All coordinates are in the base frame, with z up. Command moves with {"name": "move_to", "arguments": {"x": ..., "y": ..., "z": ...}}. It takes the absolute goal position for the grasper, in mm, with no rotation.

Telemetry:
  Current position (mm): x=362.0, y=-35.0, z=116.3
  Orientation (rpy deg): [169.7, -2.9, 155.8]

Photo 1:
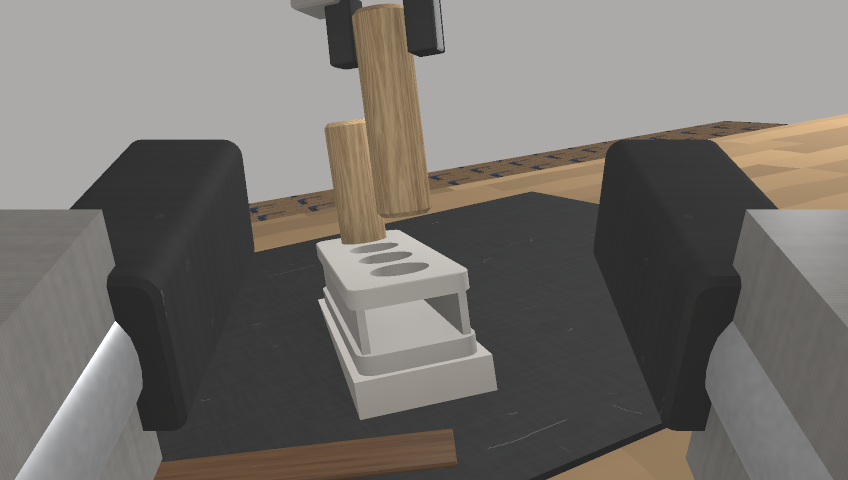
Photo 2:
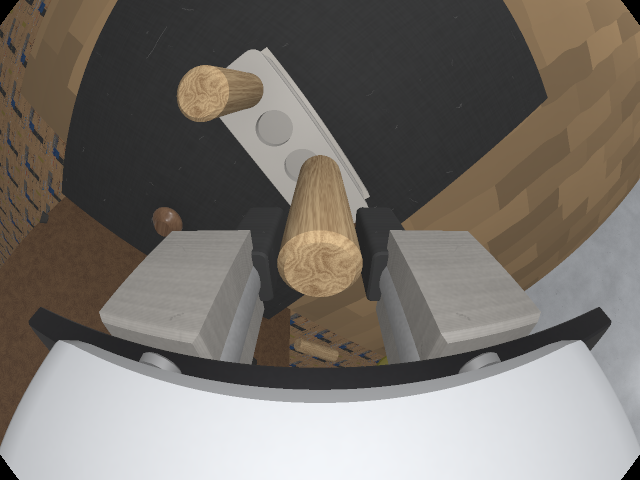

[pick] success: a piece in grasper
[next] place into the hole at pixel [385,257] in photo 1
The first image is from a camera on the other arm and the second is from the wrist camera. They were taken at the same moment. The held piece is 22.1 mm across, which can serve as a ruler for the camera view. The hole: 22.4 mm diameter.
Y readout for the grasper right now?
-35.0 mm
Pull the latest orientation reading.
[169.7, -2.9, 155.8]
